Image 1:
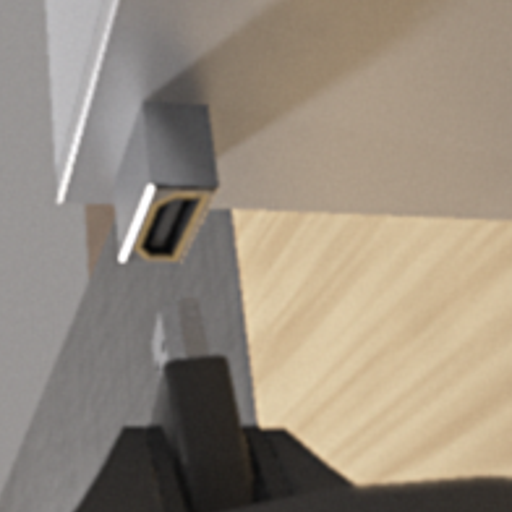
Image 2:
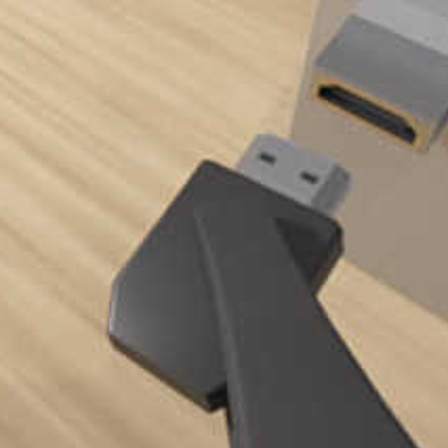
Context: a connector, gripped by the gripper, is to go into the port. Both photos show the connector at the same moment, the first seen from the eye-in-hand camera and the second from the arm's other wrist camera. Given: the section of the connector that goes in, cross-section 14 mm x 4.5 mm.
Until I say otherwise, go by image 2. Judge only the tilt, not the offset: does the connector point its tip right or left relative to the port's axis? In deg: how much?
Left, 2.0 degrees
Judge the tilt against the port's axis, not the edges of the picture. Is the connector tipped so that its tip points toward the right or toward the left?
Its tip points toward the left.
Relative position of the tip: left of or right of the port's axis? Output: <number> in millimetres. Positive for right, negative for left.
-3.2
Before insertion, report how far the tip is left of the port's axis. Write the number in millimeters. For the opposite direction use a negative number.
3.2
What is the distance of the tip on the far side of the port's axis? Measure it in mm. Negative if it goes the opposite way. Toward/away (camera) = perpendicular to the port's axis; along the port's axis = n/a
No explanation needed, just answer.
1.0
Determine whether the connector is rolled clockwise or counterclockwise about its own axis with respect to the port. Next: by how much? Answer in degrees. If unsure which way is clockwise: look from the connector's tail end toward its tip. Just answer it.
Counterclockwise, 8.2 degrees
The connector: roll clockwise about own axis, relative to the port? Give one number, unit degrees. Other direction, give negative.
-8.2
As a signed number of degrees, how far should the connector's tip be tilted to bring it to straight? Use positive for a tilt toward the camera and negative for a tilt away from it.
-3.5°
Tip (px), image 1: (173, 325)
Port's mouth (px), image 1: (167, 228)
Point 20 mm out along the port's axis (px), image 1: (183, 373)
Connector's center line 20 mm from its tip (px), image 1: (201, 477)
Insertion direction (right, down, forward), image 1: [-0.05, -0.90, 0.43]
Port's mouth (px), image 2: (366, 110)
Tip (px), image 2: (303, 155)
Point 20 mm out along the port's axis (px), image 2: (297, 205)
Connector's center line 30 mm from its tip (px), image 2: (191, 321)
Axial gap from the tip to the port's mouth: 12.0 mm
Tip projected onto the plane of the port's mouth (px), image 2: (343, 101)
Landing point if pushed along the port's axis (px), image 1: (164, 241)
